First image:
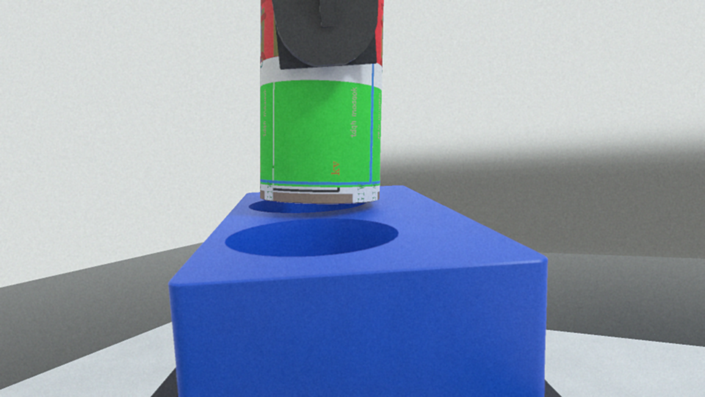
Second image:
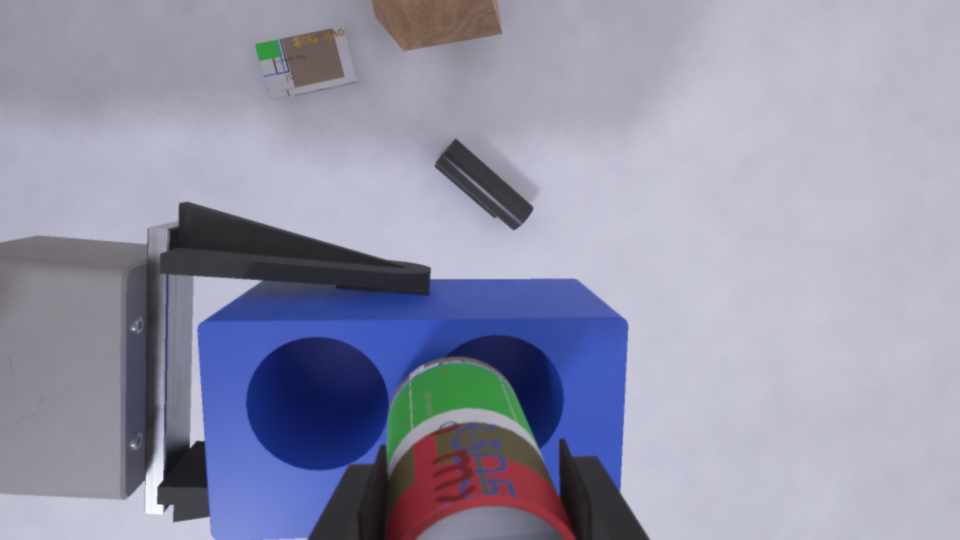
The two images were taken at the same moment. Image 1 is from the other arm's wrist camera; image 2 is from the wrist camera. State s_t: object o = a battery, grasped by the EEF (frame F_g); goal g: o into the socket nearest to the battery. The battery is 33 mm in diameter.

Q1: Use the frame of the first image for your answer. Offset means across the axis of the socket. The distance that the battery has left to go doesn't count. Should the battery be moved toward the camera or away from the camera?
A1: away from the camera
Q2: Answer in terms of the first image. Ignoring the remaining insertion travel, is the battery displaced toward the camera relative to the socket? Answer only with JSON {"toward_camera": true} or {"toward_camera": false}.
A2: {"toward_camera": true}
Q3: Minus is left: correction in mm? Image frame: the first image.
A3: -3 mm
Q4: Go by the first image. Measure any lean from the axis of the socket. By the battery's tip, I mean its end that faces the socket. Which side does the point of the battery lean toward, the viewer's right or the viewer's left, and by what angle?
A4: The viewer's left, 3°
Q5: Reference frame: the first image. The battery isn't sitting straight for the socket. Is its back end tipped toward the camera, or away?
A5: Away
